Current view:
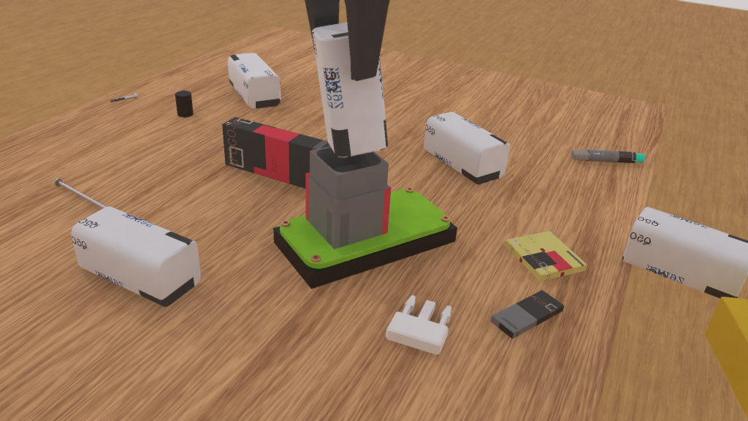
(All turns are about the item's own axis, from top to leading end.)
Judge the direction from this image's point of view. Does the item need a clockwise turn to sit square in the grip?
No
